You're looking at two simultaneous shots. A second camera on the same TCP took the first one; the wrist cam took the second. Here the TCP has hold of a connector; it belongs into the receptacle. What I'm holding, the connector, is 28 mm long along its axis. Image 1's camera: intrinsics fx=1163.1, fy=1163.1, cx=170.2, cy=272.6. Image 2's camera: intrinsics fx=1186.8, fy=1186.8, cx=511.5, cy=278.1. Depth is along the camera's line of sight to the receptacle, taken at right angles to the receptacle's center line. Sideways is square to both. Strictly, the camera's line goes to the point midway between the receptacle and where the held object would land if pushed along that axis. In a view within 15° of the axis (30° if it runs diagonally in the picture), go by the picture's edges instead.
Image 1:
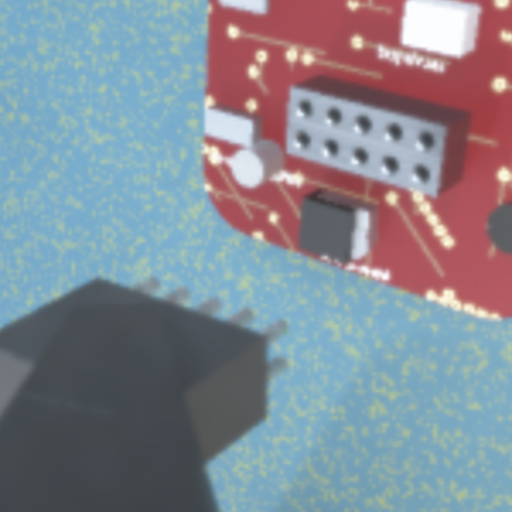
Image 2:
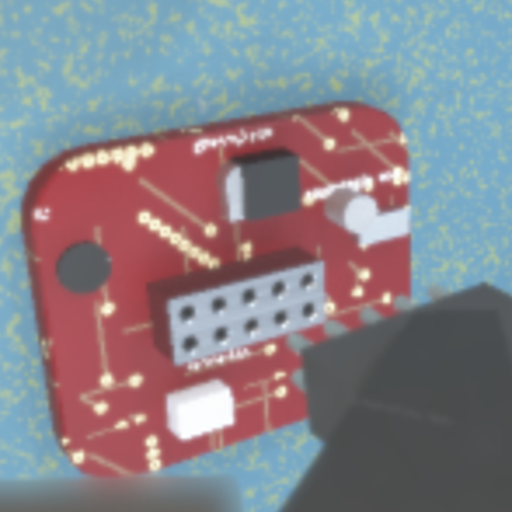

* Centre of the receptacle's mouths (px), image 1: [361, 140]
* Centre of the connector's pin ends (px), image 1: [215, 321]
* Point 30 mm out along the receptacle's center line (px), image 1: [242, 203]
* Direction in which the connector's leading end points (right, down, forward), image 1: [0.63, -0.35, 0.70]
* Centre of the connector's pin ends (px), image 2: [367, 332]
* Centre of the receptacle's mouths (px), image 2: [251, 312]
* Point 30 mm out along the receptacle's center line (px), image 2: [353, 387]
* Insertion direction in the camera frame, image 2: [-0.62, -0.32, 0.71]
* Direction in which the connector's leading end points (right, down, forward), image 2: [-0.62, -0.32, 0.71]
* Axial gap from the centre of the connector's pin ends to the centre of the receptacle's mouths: 38.9 mm
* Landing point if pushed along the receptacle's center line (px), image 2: [227, 239]
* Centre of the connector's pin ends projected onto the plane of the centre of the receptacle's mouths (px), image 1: [370, 224]

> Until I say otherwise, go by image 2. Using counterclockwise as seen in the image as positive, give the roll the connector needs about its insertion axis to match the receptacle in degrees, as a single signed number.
-3

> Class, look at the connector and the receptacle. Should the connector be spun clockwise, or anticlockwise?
clockwise

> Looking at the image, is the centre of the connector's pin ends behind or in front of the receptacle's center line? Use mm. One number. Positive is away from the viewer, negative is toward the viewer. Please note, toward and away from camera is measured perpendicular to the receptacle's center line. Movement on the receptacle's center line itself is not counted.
-11.1

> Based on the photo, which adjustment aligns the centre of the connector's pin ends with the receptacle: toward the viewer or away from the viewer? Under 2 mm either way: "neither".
Away

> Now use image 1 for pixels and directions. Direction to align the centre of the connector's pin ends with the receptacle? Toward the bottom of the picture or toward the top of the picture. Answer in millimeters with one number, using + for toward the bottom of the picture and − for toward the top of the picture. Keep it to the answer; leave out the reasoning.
-11.5

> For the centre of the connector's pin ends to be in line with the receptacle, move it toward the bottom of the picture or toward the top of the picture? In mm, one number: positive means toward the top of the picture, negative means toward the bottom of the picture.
+11.5

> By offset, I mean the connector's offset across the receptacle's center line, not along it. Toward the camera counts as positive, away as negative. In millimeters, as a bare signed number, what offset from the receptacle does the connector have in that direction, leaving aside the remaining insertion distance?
-6.2

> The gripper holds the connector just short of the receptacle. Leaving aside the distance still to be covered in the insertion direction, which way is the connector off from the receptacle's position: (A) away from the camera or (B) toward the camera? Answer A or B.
A
